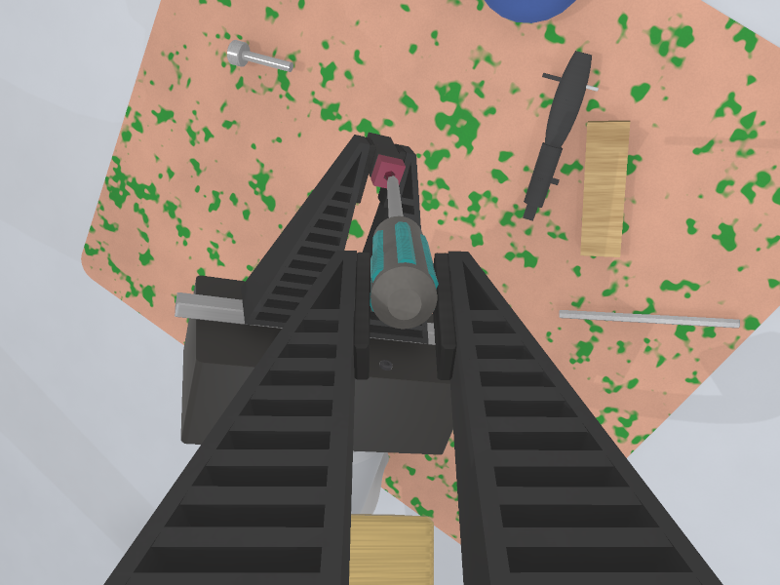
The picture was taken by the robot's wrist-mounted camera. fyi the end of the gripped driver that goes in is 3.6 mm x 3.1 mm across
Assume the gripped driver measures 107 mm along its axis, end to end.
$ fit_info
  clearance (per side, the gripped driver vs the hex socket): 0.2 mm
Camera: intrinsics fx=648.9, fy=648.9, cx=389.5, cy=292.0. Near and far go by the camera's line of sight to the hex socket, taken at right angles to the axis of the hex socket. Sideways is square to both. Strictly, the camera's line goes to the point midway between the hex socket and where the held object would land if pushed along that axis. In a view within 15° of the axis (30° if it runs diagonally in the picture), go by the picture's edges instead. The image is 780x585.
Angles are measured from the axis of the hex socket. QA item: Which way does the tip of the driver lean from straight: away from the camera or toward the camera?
The tip leans 21° away from the camera.
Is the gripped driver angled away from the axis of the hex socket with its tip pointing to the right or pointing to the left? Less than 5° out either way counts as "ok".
ok
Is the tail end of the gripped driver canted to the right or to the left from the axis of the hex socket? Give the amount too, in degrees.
3° left
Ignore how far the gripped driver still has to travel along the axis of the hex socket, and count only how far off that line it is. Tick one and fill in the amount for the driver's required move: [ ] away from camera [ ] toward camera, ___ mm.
Away from camera, 4 mm
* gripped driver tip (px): (392, 180)
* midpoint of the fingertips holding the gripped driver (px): (401, 269)
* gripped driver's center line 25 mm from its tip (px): (394, 197)
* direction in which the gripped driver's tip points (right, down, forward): [-0.01, -0.35, 0.94]
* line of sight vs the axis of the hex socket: 30°
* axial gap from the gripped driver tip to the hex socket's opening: 10 mm
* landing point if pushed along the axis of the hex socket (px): (386, 167)
